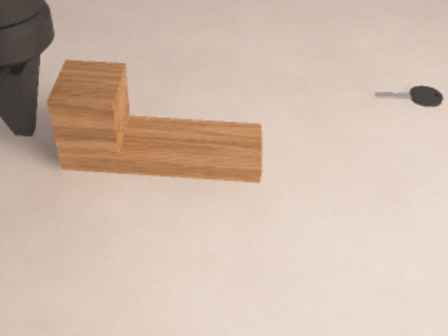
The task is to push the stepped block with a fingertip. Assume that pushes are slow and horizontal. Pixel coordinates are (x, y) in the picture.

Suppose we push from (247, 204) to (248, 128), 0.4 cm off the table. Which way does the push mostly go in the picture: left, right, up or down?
up

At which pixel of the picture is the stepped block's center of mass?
(129, 128)

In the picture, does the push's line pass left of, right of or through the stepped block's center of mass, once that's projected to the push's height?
Right of it

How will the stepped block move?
It slides, and turns counterclockwise by about 35° (seen from above).
